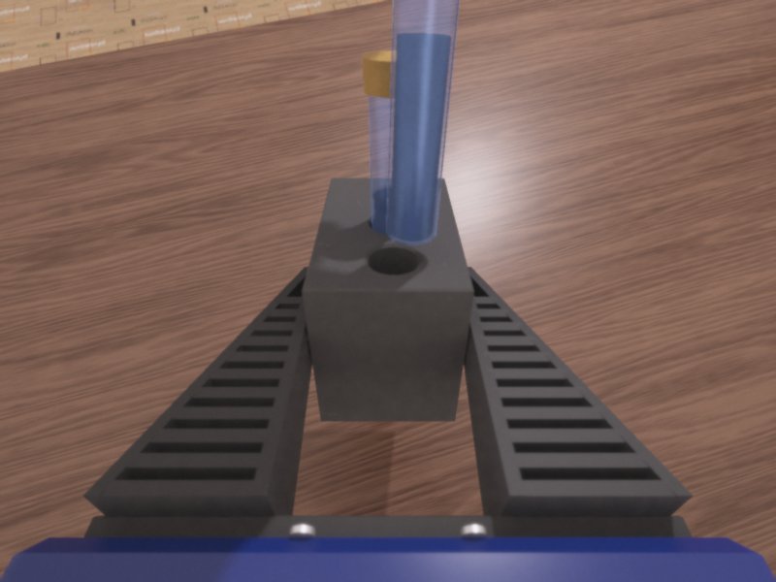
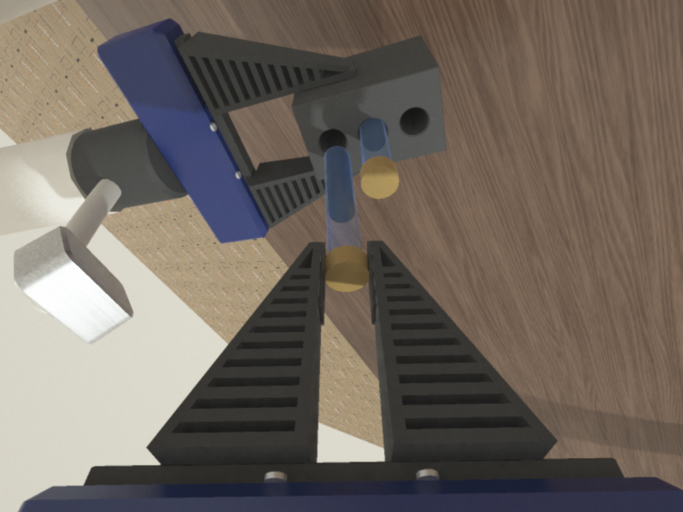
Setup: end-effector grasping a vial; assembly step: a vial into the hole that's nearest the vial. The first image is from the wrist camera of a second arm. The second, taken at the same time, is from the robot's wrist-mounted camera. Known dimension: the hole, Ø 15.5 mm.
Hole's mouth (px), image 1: [393, 258]
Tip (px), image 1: [411, 234]
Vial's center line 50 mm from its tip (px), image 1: [424, 34]
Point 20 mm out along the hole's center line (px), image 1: [394, 195]
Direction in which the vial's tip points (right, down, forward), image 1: [-0.03, 0.82, 0.57]
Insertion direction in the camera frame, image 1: [0.00, 0.80, 0.60]
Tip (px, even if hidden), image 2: [337, 156]
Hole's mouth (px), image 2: [332, 142]
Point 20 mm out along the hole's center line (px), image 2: [332, 161]
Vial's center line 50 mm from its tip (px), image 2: [341, 212]
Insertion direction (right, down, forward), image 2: [-0.01, -0.69, 0.73]
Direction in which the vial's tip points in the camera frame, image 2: [-0.05, -0.70, 0.71]
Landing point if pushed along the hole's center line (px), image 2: [337, 150]
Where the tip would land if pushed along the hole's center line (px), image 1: [410, 256]
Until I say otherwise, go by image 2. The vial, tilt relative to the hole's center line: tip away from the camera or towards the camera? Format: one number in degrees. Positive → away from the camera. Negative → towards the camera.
-1
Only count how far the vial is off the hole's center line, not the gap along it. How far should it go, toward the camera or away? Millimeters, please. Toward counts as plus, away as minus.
+4.5 mm
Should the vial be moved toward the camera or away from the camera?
toward the camera
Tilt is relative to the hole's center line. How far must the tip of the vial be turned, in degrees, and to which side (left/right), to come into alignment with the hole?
3 degrees, right
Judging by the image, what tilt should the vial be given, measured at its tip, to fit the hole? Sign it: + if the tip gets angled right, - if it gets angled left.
3°
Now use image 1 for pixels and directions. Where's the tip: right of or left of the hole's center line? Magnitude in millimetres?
Right, 4.9 mm
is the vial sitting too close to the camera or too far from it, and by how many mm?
too far from the camera, 1.2 mm
